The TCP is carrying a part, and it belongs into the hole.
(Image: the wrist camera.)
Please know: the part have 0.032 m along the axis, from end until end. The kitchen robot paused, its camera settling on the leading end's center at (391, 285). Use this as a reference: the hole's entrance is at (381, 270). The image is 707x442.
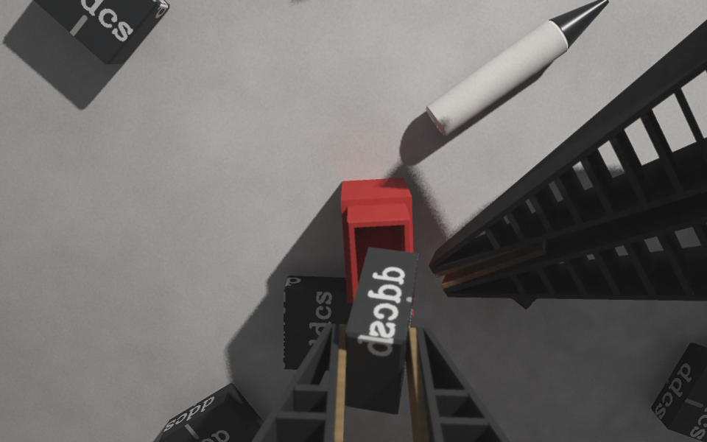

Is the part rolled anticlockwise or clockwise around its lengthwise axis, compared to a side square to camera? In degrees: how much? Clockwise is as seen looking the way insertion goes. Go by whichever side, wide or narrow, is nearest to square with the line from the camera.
Anticlockwise, 6°
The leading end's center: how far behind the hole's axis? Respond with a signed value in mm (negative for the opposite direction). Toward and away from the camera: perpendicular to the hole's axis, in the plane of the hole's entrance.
1
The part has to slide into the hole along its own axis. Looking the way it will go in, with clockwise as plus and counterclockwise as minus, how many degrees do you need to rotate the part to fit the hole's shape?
-6°
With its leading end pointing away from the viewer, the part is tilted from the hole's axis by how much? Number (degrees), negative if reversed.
-17
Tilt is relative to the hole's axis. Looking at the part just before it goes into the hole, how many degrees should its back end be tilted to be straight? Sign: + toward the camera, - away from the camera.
+17°
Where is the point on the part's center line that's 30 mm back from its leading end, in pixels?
(373, 371)
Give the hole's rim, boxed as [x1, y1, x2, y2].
[353, 224, 407, 314]
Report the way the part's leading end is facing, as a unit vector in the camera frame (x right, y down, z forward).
[0.18, -0.57, 0.80]
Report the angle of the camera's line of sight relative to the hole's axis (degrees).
21°
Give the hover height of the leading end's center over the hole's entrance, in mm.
9 mm
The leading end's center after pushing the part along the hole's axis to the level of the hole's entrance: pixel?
(389, 273)
